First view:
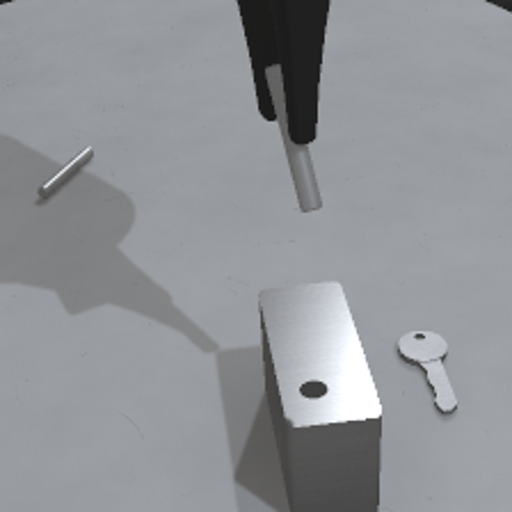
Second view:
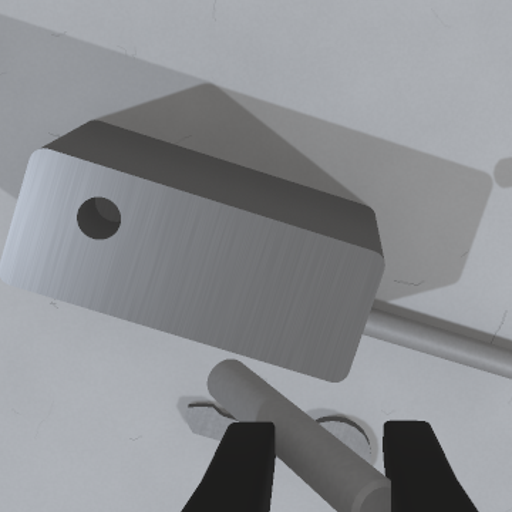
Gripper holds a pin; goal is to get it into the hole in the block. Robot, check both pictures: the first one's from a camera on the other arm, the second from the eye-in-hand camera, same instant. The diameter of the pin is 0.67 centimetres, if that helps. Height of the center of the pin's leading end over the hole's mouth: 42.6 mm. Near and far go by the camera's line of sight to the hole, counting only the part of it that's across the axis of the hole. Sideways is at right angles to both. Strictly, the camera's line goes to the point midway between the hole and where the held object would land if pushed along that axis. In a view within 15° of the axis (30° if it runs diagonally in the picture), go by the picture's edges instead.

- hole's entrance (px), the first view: (313, 389)
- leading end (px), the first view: (312, 210)
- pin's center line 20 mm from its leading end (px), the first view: (295, 145)
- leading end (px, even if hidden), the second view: (225, 378)
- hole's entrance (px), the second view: (98, 218)
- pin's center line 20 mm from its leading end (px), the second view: (284, 428)
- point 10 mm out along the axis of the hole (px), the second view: (86, 230)
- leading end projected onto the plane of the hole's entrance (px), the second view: (248, 294)
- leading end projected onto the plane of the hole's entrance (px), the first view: (315, 325)
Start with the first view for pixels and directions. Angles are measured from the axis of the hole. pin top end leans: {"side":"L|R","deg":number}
{"side":"L","deg":12}
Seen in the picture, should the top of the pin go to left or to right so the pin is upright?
right
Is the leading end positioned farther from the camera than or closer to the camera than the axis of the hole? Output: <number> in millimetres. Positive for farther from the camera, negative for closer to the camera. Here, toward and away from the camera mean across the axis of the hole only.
32.0
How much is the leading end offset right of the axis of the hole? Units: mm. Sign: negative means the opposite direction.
1.1
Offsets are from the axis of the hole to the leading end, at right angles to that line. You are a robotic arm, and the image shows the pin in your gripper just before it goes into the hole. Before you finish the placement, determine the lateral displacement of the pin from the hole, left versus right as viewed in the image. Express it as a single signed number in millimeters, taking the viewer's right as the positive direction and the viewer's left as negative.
+1.1 mm
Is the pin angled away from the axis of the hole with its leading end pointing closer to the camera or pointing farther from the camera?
closer
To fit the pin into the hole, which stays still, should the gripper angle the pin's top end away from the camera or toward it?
Angle the top end 26 degrees toward the camera.
